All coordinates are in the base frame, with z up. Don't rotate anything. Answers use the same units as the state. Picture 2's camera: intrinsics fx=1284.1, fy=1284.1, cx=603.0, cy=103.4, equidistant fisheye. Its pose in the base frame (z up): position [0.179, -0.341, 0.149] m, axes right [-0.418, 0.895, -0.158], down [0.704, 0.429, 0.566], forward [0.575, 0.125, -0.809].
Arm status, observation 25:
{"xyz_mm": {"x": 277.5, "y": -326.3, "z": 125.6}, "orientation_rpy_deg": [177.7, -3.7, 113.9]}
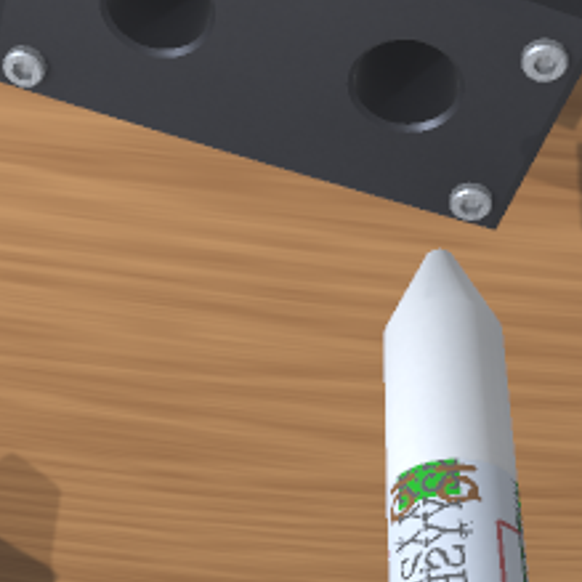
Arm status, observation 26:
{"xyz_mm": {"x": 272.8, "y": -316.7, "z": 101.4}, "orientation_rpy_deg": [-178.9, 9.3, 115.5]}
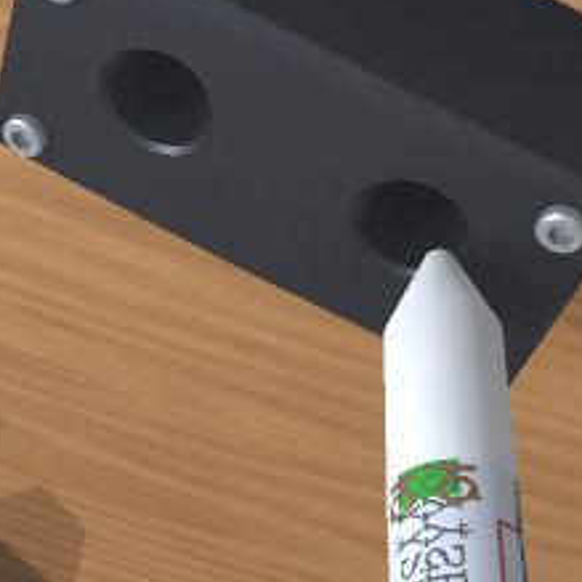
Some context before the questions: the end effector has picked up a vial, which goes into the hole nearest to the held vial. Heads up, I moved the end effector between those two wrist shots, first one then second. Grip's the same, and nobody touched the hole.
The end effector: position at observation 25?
{"x": 277.5, "y": -326.3, "z": 125.6}
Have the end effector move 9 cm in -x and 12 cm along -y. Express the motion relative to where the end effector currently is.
{"x": -90.0, "y": -120.0, "z": 0.0}
